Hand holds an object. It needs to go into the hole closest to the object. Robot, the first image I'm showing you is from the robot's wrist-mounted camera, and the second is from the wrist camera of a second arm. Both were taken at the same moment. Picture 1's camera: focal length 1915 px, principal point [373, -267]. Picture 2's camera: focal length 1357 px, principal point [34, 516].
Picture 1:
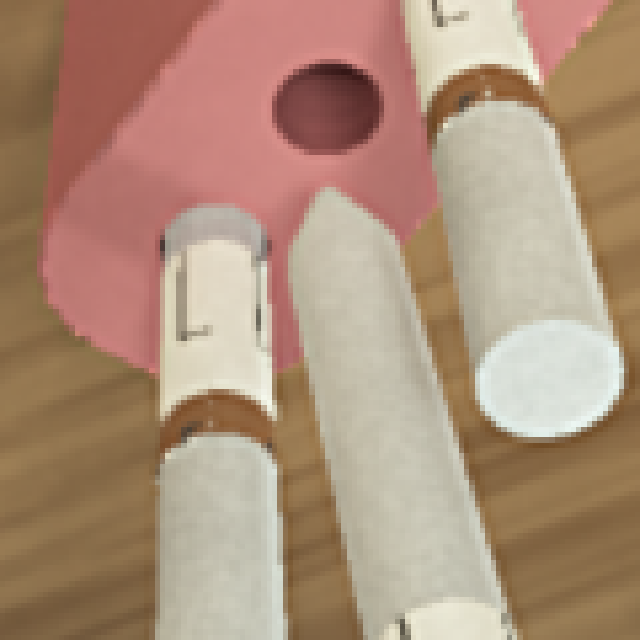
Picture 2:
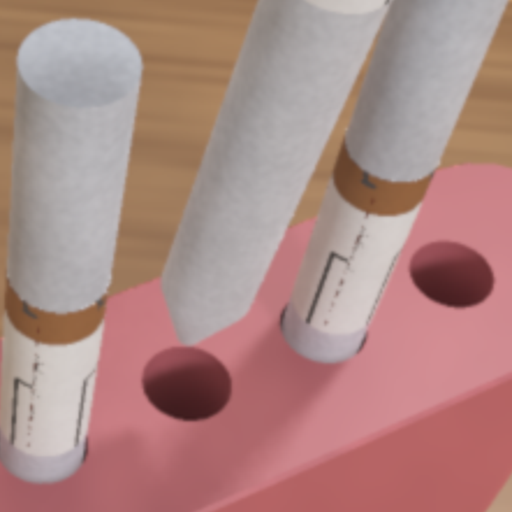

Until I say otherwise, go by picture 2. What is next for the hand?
Tilt the object's rear end 5° to the left, pivoting on its leading end. Move the object 1.1 mm to the right and 1.7 mm away from the viewer. Then guide it straight in.
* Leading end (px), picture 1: [327, 198]
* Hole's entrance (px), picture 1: [327, 109]
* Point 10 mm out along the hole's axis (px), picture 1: [335, 180]
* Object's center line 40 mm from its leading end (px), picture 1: [426, 589]
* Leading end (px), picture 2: [187, 336]
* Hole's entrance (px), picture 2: [186, 383]
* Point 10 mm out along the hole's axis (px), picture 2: [201, 324]
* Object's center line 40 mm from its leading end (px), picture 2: [314, 22]
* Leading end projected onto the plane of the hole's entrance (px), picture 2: [173, 393]
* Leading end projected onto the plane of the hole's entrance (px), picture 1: [319, 128]
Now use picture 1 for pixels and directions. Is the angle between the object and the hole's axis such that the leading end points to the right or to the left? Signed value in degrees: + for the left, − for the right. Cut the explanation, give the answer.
5
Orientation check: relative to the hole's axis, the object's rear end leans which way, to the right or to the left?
Right
